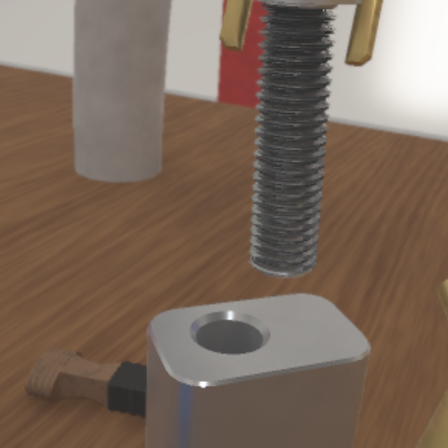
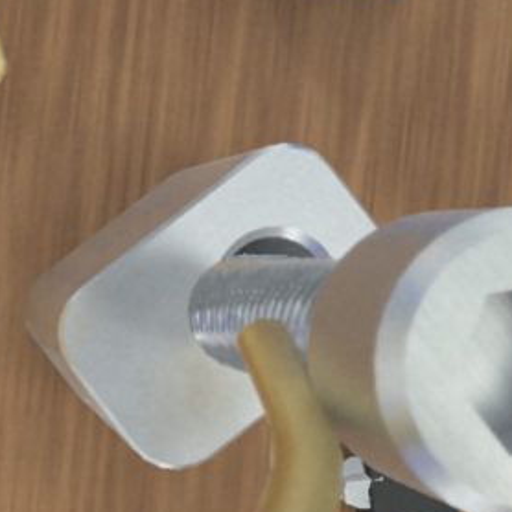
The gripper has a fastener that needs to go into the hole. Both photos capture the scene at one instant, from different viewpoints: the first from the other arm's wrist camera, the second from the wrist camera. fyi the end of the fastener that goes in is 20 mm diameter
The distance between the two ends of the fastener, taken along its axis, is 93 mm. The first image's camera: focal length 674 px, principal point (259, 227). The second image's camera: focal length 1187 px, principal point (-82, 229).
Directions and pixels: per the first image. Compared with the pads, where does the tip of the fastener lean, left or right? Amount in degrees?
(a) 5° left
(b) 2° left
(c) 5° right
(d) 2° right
d

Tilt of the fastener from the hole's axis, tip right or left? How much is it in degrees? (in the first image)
2° right

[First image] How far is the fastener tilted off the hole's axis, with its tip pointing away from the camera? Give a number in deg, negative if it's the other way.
-1
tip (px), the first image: (282, 263)
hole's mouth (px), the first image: (230, 331)
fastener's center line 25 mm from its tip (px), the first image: (287, 182)
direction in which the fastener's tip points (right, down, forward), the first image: [-0.05, 0.93, 0.38]
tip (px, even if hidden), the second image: (241, 311)
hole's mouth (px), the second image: (276, 289)
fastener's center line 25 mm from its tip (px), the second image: (292, 321)
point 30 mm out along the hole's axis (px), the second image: (330, 296)
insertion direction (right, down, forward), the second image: [0.00, 0.01, 1.00]
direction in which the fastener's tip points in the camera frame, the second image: [-0.04, 0.01, 1.00]
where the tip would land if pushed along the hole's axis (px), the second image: (207, 304)
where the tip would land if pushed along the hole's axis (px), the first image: (274, 336)

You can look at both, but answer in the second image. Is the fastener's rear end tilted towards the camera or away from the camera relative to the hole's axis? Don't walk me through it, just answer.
away

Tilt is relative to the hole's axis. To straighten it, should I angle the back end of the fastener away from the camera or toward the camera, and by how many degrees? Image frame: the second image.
Toward the camera, 2 degrees
